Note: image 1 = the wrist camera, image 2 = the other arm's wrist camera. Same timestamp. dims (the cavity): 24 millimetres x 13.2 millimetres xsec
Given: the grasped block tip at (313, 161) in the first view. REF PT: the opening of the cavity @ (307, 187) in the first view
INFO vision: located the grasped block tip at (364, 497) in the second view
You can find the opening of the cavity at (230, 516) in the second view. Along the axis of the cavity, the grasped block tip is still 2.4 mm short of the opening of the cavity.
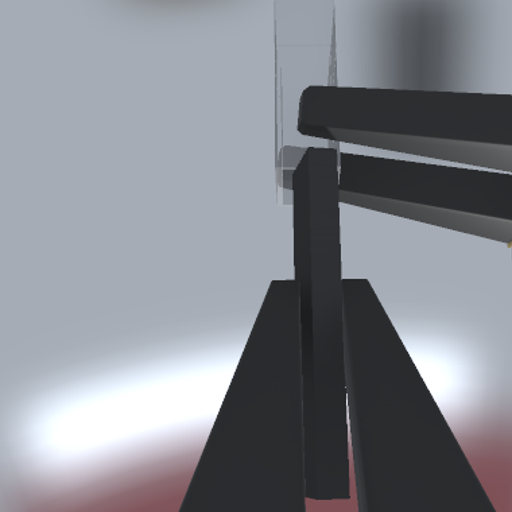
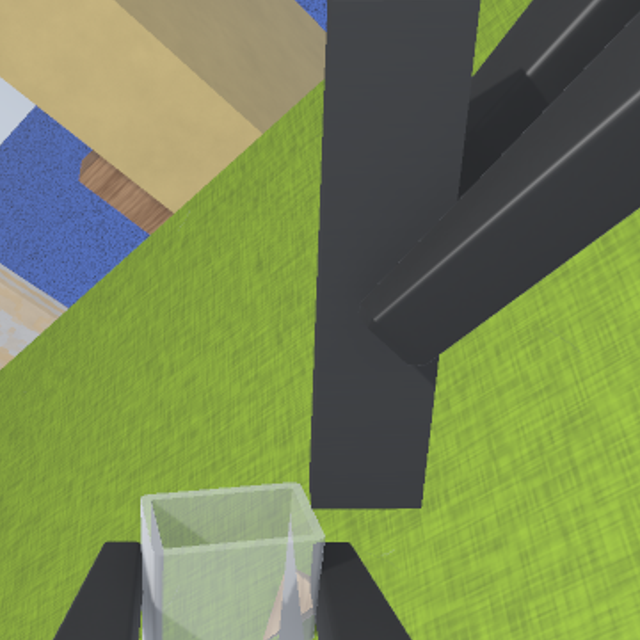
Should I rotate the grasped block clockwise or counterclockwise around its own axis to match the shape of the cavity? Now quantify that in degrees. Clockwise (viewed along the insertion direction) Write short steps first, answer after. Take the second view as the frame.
Across its tip, its midline runs from (310, 497) to (418, 496)
Matched to the cavity, that would run from (312, 504) to (415, 490)
So it's rolled about 12° clockwise
Final answer: Counterclockwise, 12°
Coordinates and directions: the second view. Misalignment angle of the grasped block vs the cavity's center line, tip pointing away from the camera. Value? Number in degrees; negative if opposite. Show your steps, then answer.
If it were straight, the grasped block would be seen about 56° from end-on
It's seen about 55° from end-on
Its rear end leans 56 - 55 = 1° toward the camera, so its tip points away from the camera
Final answer: 1
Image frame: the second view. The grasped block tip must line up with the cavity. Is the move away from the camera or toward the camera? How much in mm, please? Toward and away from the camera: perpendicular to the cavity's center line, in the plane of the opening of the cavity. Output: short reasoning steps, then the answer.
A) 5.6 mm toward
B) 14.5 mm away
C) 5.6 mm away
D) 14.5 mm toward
The second view: tip at (364, 497), cavity at (230, 516)
The first view: tip at (313, 161), cavity at (307, 187)
Let g be the gap along the axis, d the offset away from the second view's camera, and s the offset to the right in the second view
s ≈ 21.1 mm
In the second view it looks 4.3 mm out along the axis: 0.81 g + 0.58 d - 0.05 s = 4.3
In the first view it looks 1.7 mm across the axis (right is positive): -0.94 d + 0.33 s = 1.7
Solving: g = 2.6 mm, d = 5.6 mm
Final answer: A
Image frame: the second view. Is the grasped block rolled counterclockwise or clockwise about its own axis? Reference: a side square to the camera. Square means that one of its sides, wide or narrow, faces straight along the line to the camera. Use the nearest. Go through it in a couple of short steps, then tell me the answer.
Across its tip, its midline runs from (310, 497) to (418, 496)
Square to the camera, that would run from (310, 493) to (418, 501)
So it's rolled about 9° counterclockwise
Final answer: Counterclockwise
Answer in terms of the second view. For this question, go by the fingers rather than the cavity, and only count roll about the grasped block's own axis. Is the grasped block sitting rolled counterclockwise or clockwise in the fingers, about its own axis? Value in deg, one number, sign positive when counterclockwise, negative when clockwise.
-12
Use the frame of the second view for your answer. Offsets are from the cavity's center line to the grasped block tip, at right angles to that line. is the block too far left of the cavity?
no
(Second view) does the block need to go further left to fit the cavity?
yes
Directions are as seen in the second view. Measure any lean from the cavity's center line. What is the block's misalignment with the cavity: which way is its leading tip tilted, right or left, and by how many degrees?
Right, 3 degrees
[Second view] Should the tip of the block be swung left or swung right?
It should be swung left.
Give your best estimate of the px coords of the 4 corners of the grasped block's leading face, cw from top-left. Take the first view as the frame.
(308, 146), (336, 148), (318, 175), (292, 173)
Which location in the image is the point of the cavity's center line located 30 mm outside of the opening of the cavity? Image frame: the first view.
(309, 297)
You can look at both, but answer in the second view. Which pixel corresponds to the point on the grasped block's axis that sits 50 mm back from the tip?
(387, 195)
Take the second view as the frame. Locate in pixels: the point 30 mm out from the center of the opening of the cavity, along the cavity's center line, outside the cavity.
(239, 348)
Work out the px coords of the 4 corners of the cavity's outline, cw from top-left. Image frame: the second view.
(151, 500), (292, 487), (313, 534), (163, 548)
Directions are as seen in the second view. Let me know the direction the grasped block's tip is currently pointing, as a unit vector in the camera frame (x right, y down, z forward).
[0.01, 0.83, 0.55]
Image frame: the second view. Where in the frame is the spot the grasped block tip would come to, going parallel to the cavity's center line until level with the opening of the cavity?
(362, 509)
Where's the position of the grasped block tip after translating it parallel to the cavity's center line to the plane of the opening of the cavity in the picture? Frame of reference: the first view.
(313, 152)
